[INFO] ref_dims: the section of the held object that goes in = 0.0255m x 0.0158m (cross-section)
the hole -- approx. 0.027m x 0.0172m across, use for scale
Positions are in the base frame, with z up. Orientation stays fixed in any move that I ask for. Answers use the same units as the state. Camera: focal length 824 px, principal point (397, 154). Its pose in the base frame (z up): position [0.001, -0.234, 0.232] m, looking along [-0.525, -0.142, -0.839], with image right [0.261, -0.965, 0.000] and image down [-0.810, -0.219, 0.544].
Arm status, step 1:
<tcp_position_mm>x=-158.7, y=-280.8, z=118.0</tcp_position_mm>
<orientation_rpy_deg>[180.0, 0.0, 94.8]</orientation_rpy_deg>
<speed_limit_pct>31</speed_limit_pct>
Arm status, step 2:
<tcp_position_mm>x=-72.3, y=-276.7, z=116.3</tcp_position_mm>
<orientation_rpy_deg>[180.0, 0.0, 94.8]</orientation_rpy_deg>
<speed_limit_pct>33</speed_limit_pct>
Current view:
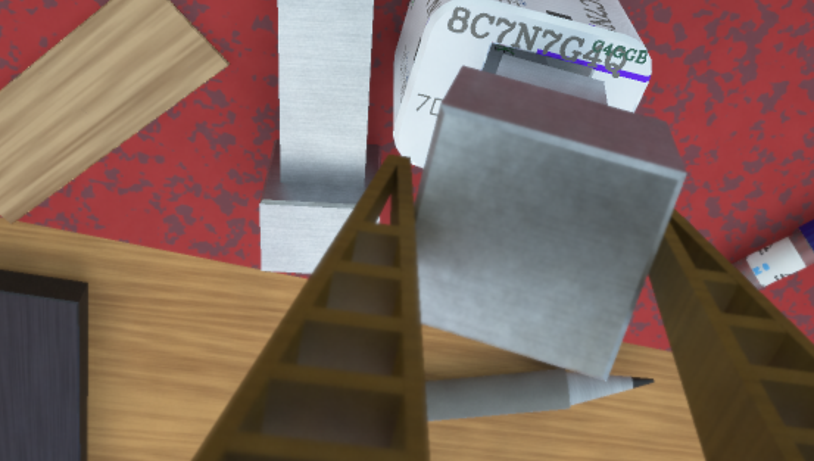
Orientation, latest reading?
[180.0, 0.0, 94.8]
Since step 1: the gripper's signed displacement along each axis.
x=86.4, y=4.1, z=-1.7
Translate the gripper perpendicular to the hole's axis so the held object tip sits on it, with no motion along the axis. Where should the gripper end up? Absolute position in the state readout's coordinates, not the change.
x=-72.8, y=-274.4, z=116.3
